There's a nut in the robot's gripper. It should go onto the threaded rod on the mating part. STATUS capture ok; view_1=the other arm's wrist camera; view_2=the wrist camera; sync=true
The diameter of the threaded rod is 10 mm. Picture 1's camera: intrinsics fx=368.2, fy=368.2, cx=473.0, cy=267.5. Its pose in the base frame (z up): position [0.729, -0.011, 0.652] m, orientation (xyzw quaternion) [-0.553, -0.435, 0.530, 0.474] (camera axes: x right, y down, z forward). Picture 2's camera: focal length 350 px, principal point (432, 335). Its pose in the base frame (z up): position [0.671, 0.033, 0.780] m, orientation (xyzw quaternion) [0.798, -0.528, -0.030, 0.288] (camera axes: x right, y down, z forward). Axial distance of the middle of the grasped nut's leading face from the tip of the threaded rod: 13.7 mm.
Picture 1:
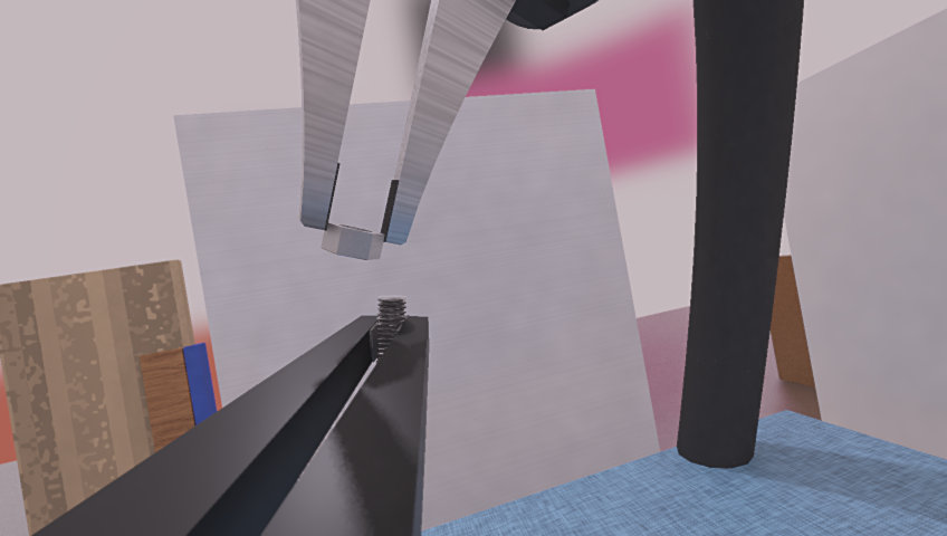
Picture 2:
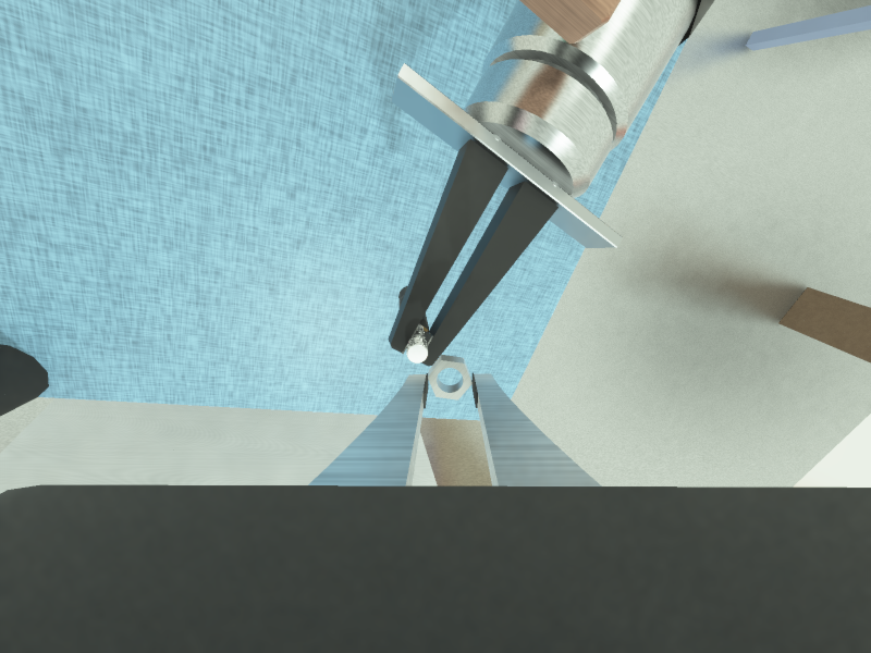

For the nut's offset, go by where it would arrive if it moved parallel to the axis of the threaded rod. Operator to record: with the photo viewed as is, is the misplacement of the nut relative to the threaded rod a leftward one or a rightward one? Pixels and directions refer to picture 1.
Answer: Leftward
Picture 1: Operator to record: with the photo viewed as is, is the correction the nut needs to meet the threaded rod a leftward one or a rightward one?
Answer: Rightward
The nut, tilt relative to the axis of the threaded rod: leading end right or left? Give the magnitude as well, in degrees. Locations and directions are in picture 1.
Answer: Left, 10°
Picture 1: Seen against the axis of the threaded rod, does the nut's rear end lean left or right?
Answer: Right
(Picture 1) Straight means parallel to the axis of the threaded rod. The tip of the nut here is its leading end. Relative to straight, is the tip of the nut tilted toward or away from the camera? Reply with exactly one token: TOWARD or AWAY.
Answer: AWAY
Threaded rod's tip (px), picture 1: (392, 296)
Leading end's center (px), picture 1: (351, 254)
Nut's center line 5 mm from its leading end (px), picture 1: (354, 239)
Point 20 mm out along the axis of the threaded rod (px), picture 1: (394, 236)
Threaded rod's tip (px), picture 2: (417, 354)
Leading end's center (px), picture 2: (449, 373)
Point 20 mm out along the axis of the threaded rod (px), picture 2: (420, 375)
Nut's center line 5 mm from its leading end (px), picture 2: (449, 377)
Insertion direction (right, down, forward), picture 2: [-0.09, -0.40, 0.91]
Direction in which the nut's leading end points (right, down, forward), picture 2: [0.04, -0.23, 0.97]
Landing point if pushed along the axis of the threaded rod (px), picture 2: (445, 358)
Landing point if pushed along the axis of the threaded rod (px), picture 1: (350, 296)
